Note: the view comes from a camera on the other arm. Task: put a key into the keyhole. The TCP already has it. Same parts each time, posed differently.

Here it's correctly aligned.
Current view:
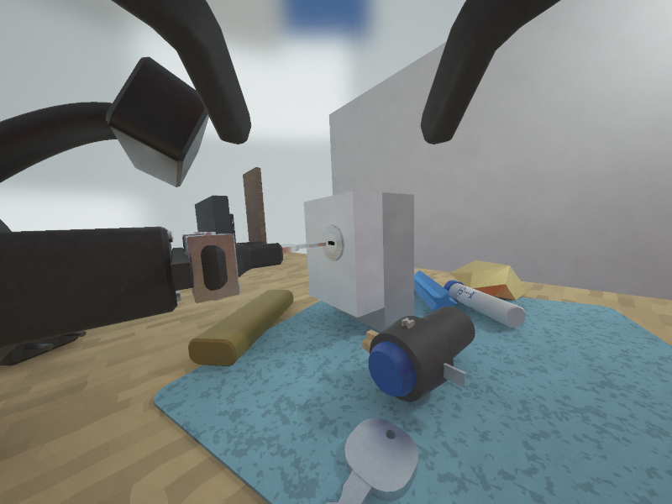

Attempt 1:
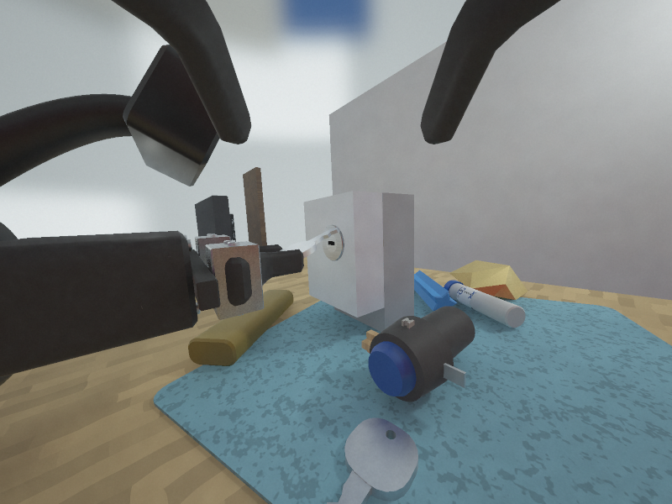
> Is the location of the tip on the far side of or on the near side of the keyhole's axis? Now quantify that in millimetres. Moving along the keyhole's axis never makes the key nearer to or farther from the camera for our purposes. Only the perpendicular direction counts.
12.7 mm to the near side

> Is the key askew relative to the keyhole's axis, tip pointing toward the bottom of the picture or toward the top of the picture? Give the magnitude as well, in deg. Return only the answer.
20 deg up

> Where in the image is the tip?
(337, 229)

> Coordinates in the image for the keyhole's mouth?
(331, 243)

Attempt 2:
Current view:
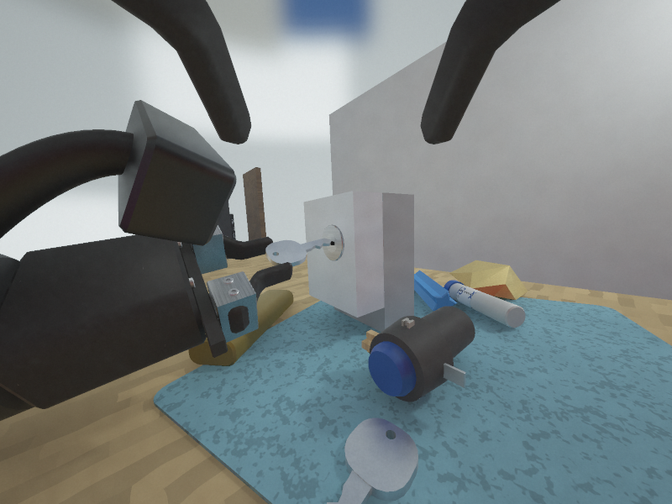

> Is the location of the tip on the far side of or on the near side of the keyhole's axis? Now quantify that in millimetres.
0.0 mm

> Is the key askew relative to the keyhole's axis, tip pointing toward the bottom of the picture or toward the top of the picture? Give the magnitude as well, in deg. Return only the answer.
8 deg up

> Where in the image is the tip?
(330, 241)

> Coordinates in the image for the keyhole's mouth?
(331, 243)

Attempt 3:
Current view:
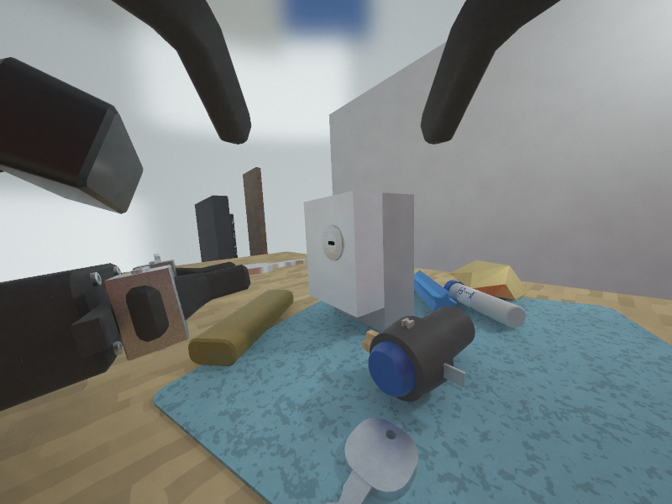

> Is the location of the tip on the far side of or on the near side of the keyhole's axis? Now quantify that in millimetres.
7.1 mm to the near side

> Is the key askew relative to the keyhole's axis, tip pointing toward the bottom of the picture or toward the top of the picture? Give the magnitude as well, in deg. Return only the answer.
0 deg

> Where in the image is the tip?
(305, 261)

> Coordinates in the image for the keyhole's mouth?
(331, 243)
